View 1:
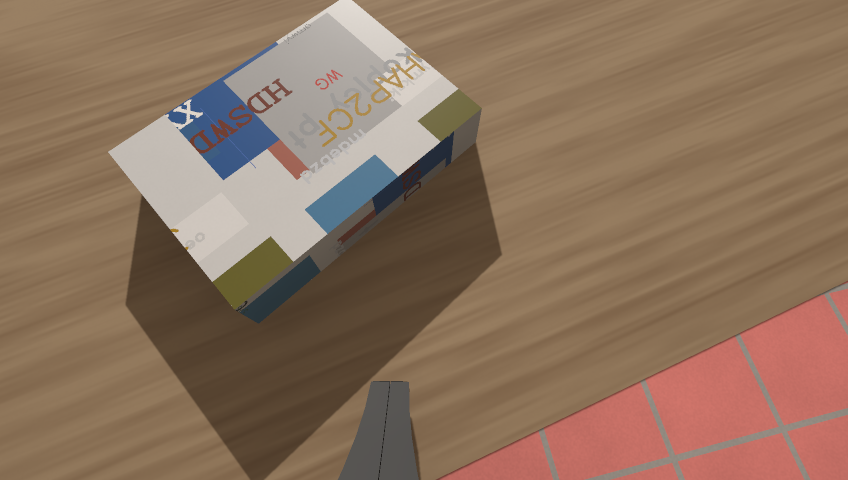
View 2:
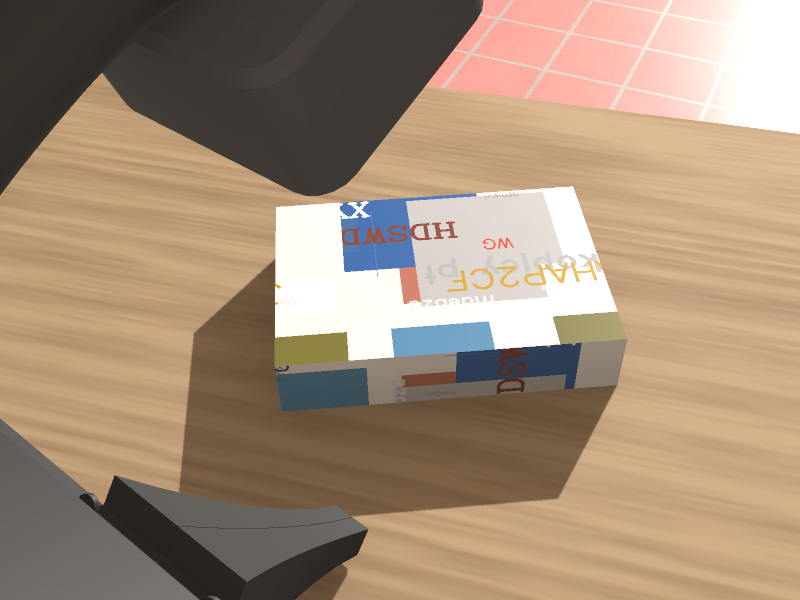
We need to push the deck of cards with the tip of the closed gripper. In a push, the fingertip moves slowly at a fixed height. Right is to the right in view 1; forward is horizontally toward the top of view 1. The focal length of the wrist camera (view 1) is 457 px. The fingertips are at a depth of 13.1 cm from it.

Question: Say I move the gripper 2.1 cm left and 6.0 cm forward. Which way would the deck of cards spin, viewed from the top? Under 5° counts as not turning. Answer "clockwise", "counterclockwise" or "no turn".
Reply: no turn
